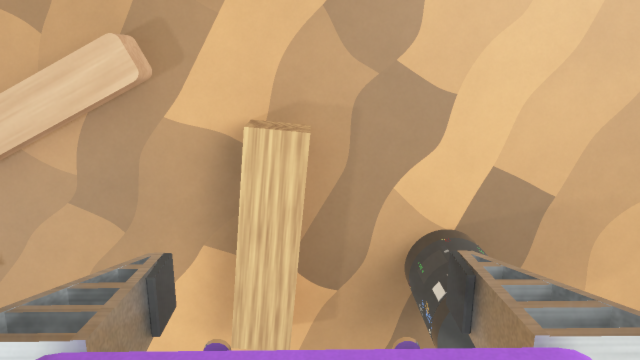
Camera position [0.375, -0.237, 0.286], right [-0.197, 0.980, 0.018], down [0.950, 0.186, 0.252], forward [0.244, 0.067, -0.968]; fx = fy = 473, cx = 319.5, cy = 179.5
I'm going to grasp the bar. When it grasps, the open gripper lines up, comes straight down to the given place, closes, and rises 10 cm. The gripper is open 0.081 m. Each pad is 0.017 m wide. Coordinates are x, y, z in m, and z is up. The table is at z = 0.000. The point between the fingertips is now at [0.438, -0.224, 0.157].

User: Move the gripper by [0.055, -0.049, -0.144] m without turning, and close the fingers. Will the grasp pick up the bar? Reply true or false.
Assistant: false

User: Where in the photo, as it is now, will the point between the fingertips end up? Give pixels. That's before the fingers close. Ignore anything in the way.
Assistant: [215, 238]

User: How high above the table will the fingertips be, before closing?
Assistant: 0.013 m
